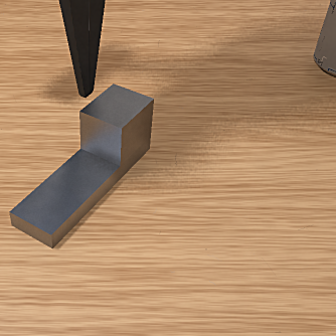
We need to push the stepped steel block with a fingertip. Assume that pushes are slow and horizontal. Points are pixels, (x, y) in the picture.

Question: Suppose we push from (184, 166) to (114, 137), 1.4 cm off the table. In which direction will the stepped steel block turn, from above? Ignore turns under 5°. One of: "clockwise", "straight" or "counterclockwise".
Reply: counterclockwise
